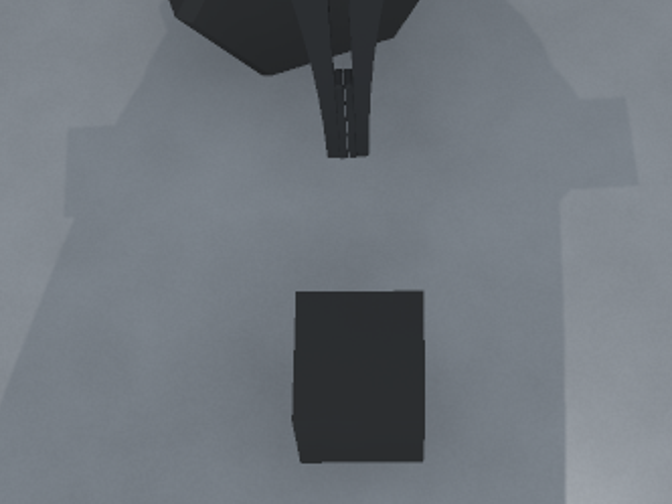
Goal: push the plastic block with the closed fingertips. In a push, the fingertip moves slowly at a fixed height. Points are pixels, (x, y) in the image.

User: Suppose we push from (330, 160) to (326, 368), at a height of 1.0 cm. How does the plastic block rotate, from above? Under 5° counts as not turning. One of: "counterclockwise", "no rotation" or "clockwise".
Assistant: counterclockwise
